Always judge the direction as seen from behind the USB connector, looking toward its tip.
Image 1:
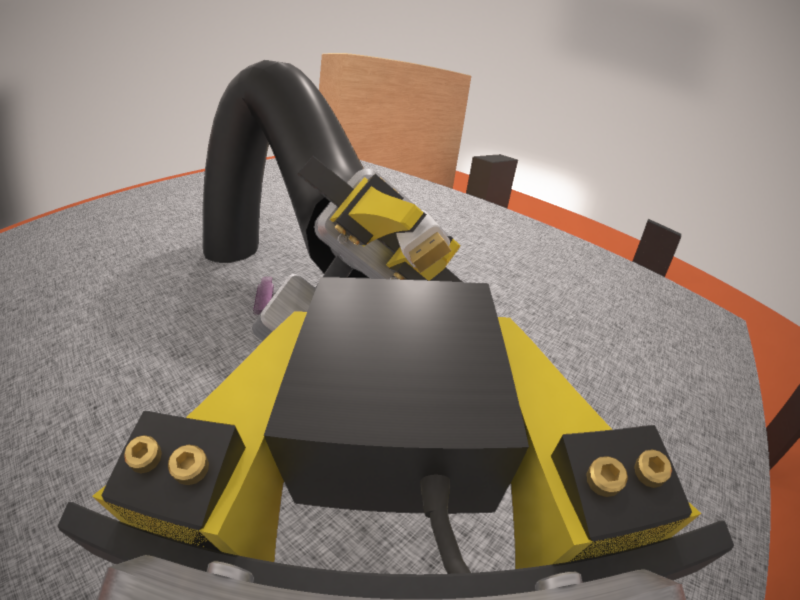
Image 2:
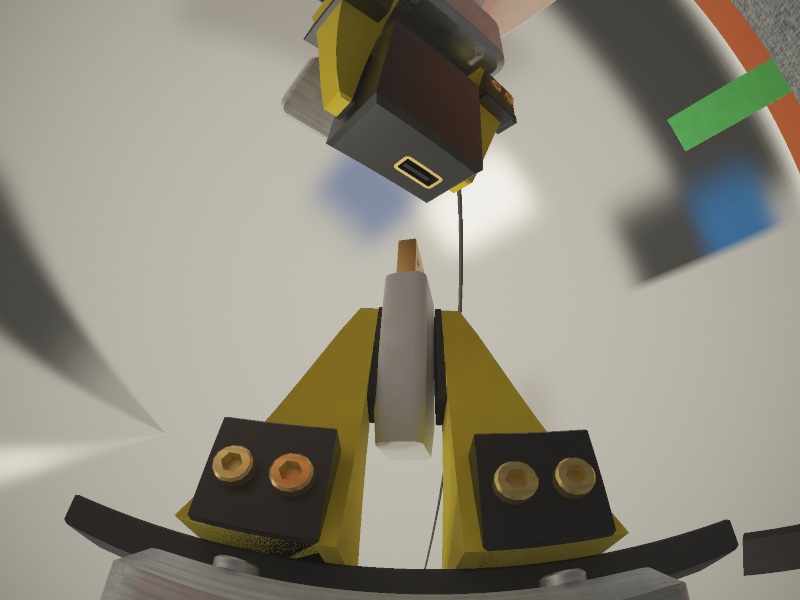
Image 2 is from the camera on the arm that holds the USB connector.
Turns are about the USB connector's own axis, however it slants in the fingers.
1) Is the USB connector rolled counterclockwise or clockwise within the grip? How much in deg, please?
counterclockwise, 12°
